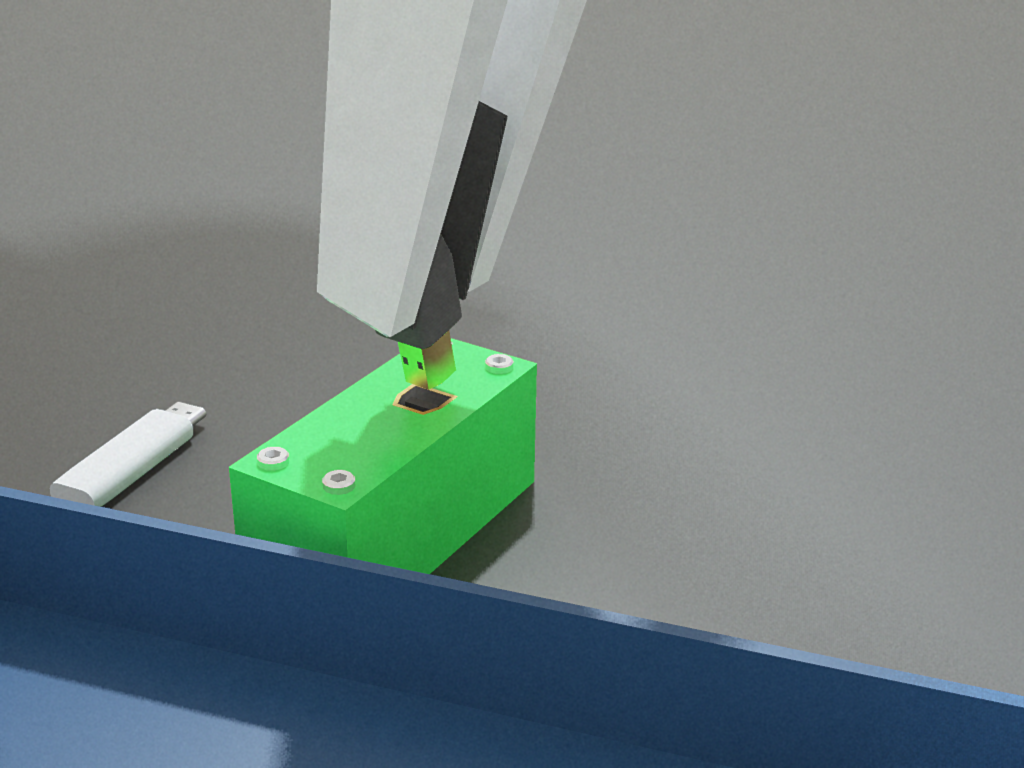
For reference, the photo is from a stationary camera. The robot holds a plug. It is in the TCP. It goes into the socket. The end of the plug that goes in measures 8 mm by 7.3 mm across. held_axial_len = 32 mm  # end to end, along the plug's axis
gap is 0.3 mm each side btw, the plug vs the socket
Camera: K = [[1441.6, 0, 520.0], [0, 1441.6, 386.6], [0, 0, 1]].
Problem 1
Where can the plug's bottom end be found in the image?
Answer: (428, 376)
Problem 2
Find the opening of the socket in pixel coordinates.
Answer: (421, 399)
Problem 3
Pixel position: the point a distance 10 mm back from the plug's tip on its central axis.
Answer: (420, 334)
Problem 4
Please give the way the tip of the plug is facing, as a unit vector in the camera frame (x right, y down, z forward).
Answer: [0.11, 0.78, 0.61]
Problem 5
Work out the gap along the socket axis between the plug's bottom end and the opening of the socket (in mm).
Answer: 2.8 mm
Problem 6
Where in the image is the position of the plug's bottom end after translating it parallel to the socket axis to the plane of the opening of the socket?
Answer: (429, 389)
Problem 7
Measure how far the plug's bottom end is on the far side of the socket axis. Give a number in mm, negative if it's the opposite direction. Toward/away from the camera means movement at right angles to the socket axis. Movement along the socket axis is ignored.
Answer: +4.2
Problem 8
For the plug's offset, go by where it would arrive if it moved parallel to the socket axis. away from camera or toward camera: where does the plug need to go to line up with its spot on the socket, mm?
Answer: toward camera, 4.2 mm
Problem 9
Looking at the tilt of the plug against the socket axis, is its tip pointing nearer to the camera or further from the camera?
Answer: further
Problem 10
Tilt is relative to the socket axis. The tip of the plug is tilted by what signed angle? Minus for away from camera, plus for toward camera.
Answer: -9°
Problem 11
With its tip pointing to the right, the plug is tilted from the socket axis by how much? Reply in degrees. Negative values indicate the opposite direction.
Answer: +8
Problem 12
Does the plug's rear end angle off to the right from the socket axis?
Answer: no
